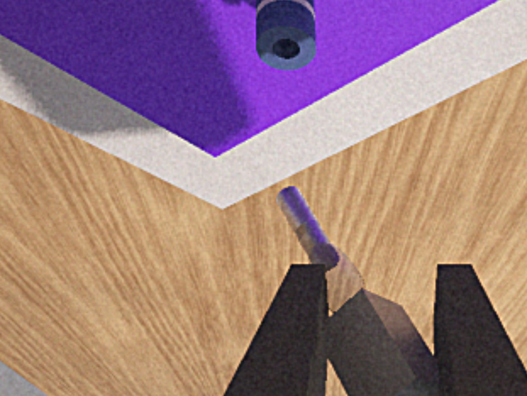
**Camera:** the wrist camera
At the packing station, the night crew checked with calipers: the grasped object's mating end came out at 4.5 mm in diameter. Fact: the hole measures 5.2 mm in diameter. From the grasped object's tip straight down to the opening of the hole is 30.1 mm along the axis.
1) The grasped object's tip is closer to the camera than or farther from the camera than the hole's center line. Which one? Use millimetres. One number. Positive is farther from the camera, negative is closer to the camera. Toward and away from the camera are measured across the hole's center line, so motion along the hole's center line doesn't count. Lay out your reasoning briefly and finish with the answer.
Tip at (287, 195), hole at (286, 49)
Gap along the axis ≈ 30.1 mm
Pushed straight in, it lands at (285, 63)
Its miss has a component of 14.1 px farther from the camera
Scale that way ≈ 3.78 px/mm
Offset = 14.1 / 3.78 = 3.7 mm
Final answer: +3.7

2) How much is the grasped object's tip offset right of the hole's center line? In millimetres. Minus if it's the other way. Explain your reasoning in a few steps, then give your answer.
Tip at (287, 195), hole at (286, 49)
Gap along the axis ≈ 30.1 mm
Pushed straight in, it lands at (285, 63)
Its miss has a component of 1.2 px left
Scale that way ≈ 5.27 px/mm
Offset = 1.2 / 5.27 = 0.2 mm
Final answer: -0.2

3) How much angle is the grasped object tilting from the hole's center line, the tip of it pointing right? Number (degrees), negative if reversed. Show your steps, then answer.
Tip at (287, 195)
30 mm back along its center line: (364, 326)
If it were straight, that would be at (290, 360)
The difference has a component of 72.7 px right
At about 6.56 px/mm, that's 72.7 / 6.56 = 11.1 mm
Its rear end leans asin(11.1 / 30) = 22° that way, so its tip points left
Final answer: -22

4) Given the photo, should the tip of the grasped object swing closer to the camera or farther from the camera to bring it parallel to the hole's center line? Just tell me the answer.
closer

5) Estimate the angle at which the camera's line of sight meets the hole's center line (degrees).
46°

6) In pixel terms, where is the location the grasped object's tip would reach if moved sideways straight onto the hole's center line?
(288, 183)

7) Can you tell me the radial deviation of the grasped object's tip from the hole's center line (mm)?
3.7 mm
